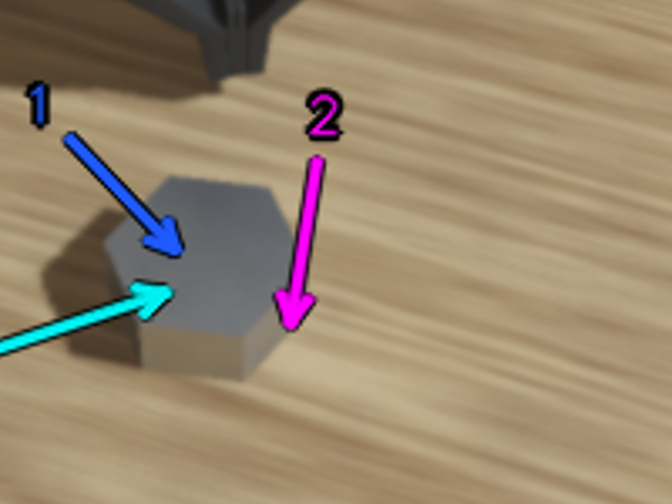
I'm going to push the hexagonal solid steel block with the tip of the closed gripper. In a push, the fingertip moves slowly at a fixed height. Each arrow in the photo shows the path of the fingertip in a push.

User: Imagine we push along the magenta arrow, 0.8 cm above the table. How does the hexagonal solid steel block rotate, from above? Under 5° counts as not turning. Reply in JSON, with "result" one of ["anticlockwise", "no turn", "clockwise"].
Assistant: {"result": "clockwise"}
